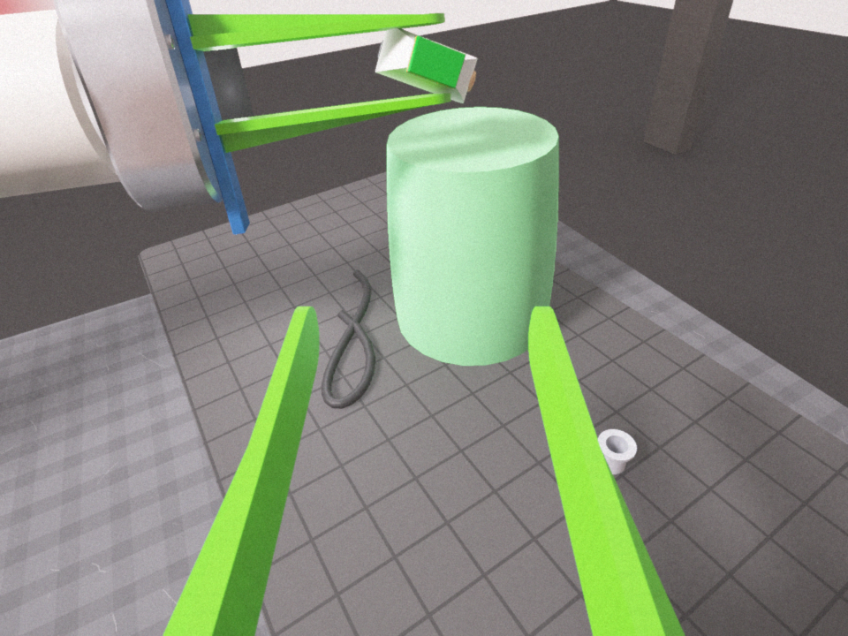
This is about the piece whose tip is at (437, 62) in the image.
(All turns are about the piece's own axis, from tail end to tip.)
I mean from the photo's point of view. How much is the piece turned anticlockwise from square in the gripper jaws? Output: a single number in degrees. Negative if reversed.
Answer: -24.4
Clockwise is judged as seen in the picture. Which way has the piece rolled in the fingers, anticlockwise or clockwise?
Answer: clockwise
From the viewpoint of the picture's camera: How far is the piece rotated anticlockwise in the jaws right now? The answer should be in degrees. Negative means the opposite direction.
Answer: -24.4
